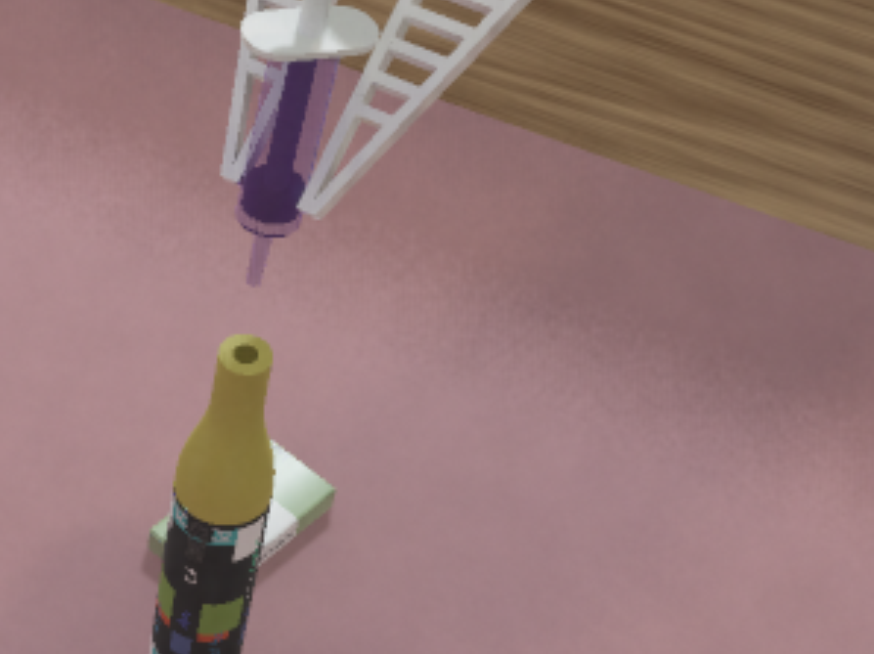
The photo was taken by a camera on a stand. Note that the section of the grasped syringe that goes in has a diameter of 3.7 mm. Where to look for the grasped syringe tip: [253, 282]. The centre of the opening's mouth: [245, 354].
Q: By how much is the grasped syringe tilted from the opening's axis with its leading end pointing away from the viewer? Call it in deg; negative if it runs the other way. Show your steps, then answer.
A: Leading end at [253, 282]
50 mm back along its center line: [298, 82]
If it were straight, that would be at [283, 100]
The difference has a component of 22.0 px away from the viewer
At about 3.57 px/mm, that's 22.0 / 3.57 = 6.2 mm
Its top leans asin(6.2 / 50) = 7° that way, so its leading end points toward the viewer
So: -7
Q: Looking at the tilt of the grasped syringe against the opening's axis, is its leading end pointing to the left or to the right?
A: Left
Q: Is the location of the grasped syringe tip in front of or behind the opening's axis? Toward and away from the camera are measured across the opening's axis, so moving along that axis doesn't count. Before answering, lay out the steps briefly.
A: Leading end at [253, 282], opening at [245, 354]
Gap along the axis ≈ 13.7 mm
Pushed straight in, it lands at [245, 326]
Its miss has a component of 27.5 px away from the viewer
Scale that way ≈ 3.54 px/mm
Offset = 27.5 / 3.54 = 7.8 mm
So: Behind
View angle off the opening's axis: 42°
